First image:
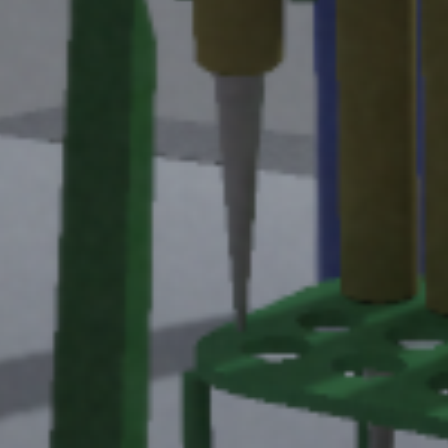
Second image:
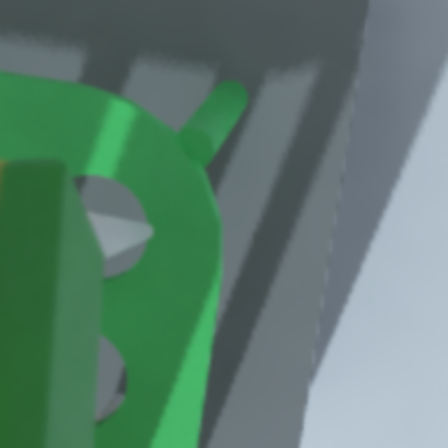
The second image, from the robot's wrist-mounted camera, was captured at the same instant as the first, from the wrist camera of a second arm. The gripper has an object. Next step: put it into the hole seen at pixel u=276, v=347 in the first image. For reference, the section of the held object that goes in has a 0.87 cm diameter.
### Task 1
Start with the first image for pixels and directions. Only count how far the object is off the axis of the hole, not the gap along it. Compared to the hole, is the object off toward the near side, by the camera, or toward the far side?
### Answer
Toward the far side, 2.4 mm.

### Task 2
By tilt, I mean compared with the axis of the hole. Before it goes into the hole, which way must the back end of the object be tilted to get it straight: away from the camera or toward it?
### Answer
The back end must be tilted 12° away from the camera.

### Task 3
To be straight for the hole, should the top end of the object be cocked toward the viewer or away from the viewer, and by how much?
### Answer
Away from the viewer, 12°

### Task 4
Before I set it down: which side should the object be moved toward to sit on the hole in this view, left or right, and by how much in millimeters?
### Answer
Right, 6.1 millimeters

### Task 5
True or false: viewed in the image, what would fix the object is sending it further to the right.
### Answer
True
